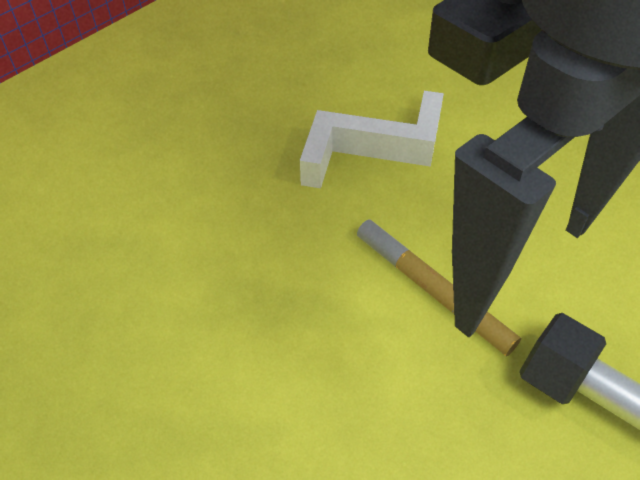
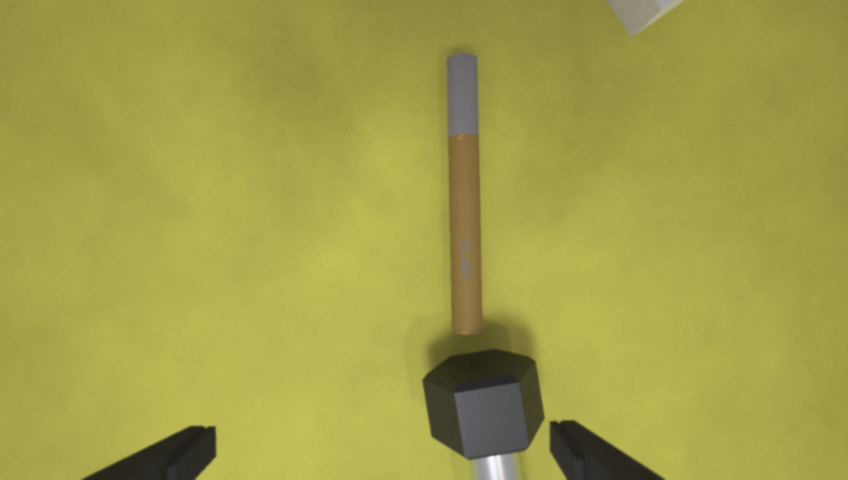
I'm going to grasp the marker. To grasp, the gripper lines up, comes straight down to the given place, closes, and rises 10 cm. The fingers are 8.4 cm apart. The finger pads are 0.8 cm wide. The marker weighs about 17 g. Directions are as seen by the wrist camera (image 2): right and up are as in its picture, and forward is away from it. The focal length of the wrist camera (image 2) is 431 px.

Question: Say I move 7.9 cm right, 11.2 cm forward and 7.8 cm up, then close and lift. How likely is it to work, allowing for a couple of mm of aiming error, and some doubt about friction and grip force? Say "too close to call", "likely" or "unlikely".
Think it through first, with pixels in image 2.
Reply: Open fingertips: [476, 186] and [639, 185]
Their height above the table: 0.9 cm
Way in: a finger hits the marker at [467, 190].
Answer: unlikely

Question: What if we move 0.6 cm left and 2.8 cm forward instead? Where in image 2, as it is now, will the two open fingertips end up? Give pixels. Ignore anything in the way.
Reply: [240, 399] and [504, 395]

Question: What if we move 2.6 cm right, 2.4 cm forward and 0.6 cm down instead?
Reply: [339, 422] and [610, 418]

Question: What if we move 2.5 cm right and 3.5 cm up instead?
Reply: [315, 302] and [646, 298]

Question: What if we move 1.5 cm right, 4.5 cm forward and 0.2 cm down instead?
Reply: [318, 386] and [553, 383]

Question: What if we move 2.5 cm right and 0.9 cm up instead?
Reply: [315, 404] and [646, 399]
